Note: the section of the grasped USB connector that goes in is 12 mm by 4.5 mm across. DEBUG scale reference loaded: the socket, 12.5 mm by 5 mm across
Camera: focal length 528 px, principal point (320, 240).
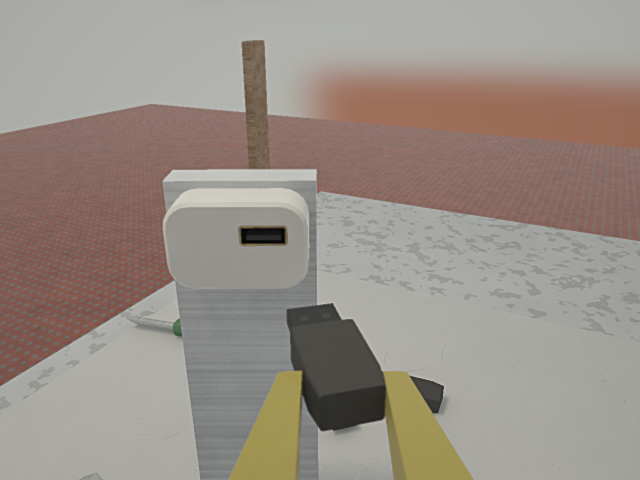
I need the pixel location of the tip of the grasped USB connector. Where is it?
(309, 313)
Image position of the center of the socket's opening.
(263, 235)
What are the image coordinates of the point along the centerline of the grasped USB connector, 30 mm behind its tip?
(344, 389)
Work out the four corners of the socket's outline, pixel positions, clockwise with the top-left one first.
(240, 227), (285, 227), (285, 244), (241, 244)
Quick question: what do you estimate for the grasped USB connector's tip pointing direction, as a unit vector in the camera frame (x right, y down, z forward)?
[-0.25, -0.38, 0.89]
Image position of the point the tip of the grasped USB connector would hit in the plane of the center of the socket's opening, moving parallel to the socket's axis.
(311, 274)
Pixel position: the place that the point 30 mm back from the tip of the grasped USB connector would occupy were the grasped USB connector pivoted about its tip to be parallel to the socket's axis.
(307, 392)
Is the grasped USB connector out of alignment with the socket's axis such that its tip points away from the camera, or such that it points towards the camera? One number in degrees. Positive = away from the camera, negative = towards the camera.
2
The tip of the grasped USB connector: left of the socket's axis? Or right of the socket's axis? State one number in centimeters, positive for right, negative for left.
1.49
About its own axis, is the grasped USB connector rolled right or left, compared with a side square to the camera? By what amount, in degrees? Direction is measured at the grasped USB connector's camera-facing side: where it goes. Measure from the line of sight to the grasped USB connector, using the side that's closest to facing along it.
right, 20°
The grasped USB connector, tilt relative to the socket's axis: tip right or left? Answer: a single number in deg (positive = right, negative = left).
-14
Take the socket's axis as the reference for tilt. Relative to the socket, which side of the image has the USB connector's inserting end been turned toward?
Left
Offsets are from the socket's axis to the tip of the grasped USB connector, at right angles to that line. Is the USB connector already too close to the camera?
No
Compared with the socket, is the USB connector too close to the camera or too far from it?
Too far
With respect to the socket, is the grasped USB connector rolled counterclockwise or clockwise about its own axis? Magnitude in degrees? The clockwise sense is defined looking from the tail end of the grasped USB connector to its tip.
0°
